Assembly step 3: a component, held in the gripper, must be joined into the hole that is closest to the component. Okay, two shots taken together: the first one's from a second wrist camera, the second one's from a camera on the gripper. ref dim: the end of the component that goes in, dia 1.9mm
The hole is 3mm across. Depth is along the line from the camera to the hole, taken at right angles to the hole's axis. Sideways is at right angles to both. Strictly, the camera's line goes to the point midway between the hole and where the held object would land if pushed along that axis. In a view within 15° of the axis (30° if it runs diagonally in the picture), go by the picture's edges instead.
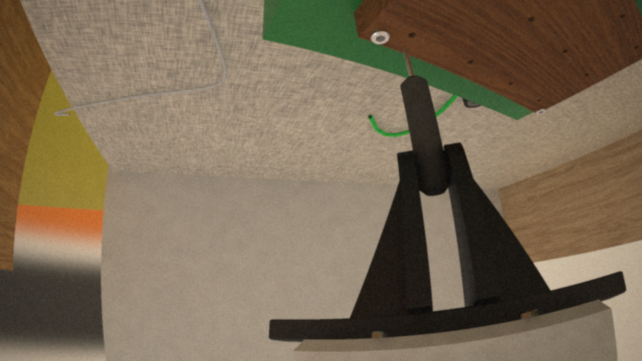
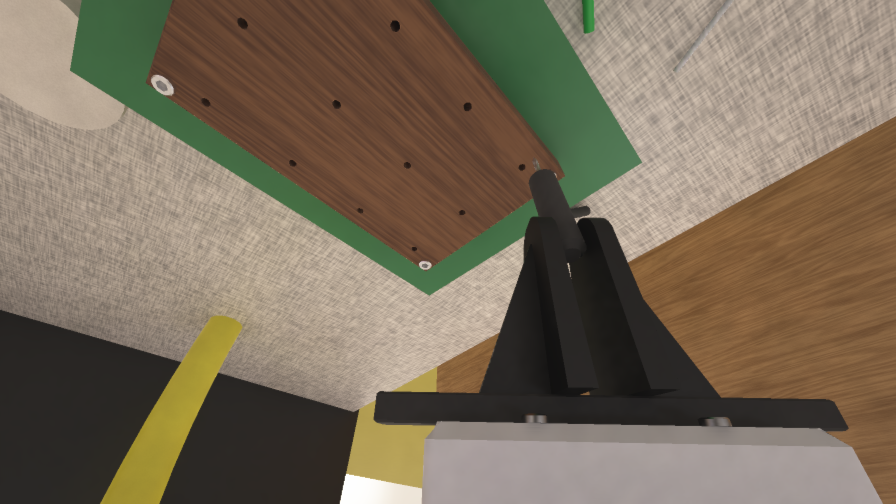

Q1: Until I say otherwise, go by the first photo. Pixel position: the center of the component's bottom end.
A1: [403, 45]

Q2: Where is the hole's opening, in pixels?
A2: [412, 35]

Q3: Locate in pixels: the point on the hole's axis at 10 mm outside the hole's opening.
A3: [418, 56]

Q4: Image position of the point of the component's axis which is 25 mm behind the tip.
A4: [417, 101]

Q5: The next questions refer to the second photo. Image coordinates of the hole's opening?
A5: [522, 167]

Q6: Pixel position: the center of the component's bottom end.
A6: [533, 157]

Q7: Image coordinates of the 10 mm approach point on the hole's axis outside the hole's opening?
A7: [525, 180]

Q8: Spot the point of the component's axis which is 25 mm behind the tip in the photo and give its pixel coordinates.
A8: [546, 191]

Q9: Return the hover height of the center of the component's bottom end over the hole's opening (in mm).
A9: 0.1 mm

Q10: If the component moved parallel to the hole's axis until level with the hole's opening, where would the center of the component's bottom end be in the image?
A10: [533, 157]

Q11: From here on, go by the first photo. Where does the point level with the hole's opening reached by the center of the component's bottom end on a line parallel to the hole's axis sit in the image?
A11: [403, 45]

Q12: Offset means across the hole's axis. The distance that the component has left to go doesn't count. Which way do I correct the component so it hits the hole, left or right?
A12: right

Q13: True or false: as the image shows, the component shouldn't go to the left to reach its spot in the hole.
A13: True

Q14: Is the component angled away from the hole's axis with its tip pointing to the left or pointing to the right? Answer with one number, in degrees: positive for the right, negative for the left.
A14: 0

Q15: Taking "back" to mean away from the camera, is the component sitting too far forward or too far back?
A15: too far back

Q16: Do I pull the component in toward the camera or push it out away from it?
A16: Pull it in toward the camera, 4.4 mm.

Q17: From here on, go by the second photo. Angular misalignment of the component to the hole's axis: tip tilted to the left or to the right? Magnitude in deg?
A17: 0 deg

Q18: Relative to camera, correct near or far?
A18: Far

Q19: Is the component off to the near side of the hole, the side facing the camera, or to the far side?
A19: near
